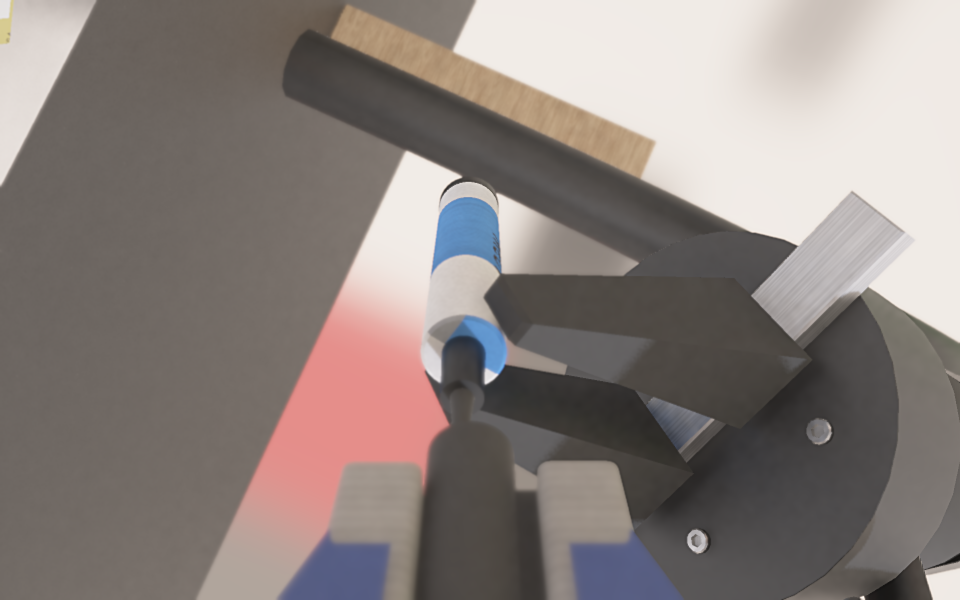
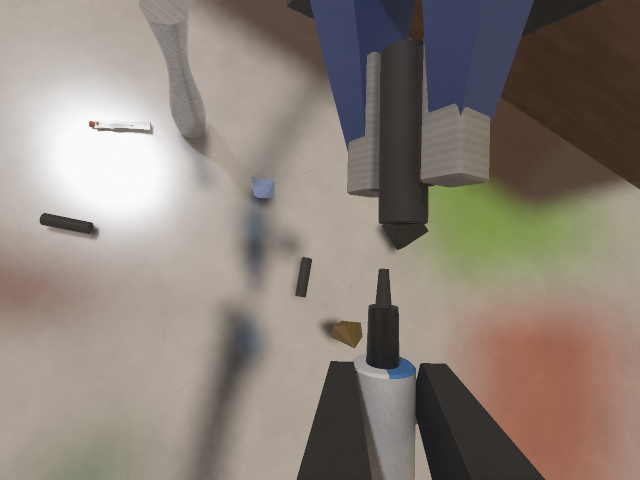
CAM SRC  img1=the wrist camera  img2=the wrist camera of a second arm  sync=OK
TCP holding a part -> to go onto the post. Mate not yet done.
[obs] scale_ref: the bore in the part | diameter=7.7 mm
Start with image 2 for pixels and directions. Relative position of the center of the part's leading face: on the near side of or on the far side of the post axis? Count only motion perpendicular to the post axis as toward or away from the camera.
Far side
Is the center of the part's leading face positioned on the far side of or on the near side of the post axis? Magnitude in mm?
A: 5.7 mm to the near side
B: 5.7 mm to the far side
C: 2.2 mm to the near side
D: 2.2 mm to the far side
D
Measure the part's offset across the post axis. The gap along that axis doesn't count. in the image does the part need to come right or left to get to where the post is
left
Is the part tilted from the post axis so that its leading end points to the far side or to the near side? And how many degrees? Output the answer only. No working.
0°
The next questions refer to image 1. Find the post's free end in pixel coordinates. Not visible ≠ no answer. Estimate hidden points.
(460, 432)
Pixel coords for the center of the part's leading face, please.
(470, 454)
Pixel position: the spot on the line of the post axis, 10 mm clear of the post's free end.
(459, 482)
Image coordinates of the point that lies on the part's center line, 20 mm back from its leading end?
(468, 584)
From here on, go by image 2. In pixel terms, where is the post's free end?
(383, 269)
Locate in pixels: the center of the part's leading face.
(402, 223)
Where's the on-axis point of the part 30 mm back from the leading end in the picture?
(404, 86)
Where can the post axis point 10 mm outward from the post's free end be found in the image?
(384, 222)
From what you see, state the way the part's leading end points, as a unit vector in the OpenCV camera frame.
[-0.01, 1.00, 0.00]
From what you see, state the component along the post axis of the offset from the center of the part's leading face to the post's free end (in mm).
9.9 mm
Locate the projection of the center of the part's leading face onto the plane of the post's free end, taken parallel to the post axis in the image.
(402, 268)
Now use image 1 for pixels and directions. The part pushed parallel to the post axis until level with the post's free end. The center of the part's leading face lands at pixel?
(471, 407)
